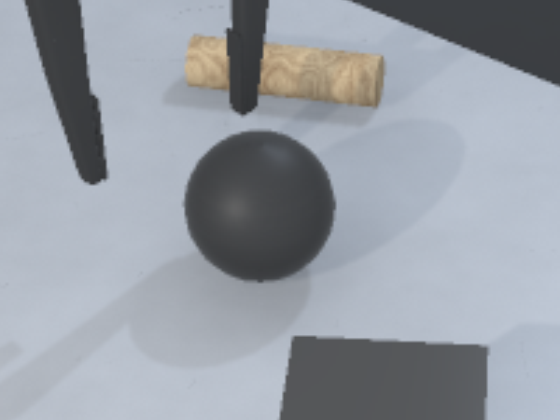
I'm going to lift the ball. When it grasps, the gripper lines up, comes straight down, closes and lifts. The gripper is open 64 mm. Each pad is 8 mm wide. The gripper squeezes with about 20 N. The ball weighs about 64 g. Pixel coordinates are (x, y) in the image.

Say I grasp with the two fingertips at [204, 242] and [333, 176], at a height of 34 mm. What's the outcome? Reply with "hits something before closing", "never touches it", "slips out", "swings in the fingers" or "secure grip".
secure grip
